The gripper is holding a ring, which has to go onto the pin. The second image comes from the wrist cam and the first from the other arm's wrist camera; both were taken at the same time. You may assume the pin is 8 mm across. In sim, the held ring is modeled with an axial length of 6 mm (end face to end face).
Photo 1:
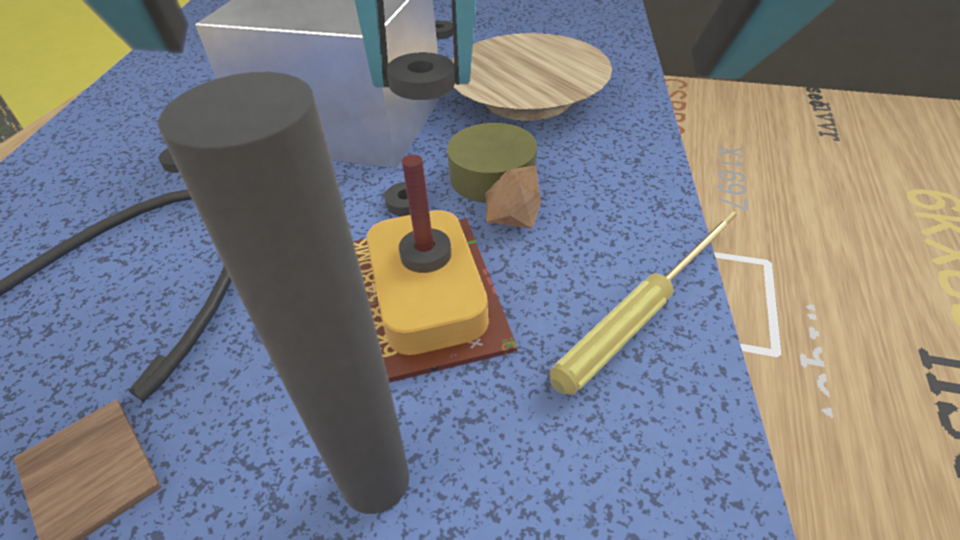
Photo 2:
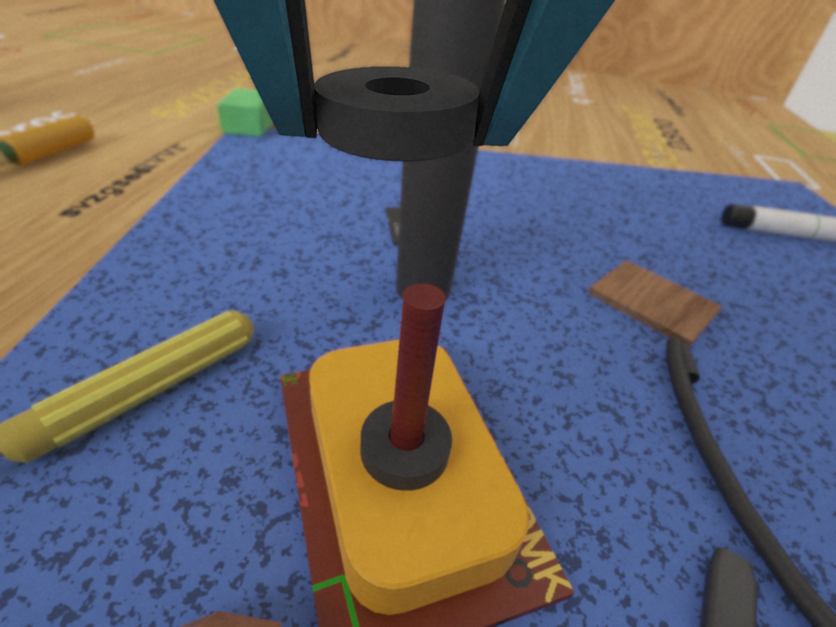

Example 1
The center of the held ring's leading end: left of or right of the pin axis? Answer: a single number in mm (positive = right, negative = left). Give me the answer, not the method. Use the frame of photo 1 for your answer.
7.2
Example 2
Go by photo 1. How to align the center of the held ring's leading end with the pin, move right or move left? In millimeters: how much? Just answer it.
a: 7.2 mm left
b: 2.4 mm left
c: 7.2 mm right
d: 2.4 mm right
a
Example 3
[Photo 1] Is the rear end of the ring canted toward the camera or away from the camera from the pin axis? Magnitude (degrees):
0°
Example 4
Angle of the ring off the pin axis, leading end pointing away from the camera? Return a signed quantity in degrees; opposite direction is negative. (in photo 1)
0
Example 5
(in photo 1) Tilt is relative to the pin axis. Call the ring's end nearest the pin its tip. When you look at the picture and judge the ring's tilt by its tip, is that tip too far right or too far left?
The tip is too far left.
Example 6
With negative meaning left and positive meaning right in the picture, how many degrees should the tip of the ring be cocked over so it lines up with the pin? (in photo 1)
3°
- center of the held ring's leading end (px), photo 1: (422, 84)
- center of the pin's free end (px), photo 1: (412, 160)
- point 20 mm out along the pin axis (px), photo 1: (405, 113)
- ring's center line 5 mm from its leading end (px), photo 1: (421, 70)
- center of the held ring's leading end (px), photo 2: (396, 131)
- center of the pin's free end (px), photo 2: (424, 296)
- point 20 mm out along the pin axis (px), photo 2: (436, 199)
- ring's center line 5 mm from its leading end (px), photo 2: (397, 95)
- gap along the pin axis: 30.5 mm
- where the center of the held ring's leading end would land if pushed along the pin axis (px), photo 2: (386, 295)
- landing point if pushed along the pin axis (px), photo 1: (431, 159)
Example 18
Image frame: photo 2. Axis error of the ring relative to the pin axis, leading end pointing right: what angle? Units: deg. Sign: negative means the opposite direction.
3
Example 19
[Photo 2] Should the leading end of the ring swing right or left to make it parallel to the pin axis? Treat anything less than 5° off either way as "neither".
neither
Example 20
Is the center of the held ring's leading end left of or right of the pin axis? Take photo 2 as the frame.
left
